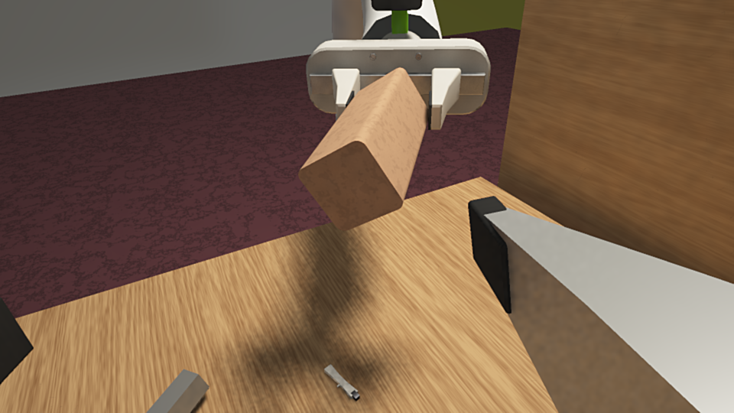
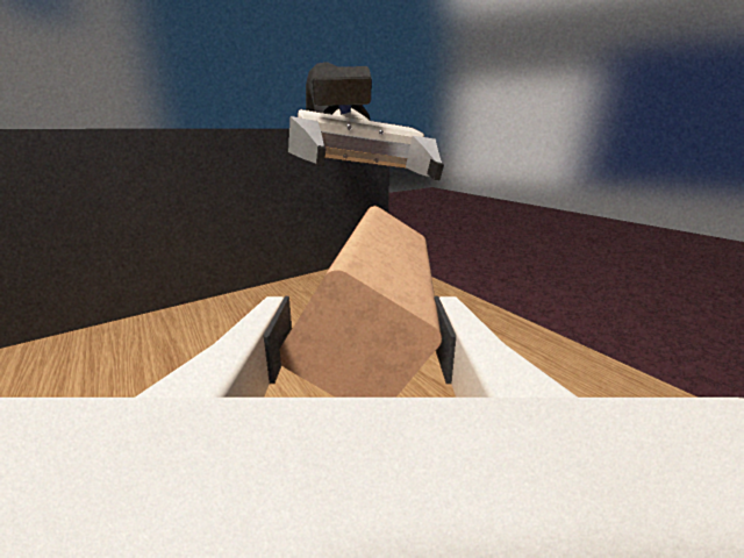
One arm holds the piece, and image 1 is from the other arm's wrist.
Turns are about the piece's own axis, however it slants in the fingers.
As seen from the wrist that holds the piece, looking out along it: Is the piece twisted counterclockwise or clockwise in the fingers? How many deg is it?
clockwise, 32°

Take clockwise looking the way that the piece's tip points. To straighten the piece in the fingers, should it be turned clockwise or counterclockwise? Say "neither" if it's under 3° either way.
counterclockwise

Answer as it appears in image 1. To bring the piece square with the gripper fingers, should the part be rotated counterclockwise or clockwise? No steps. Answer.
clockwise

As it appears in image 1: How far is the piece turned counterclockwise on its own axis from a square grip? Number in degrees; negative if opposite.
+32
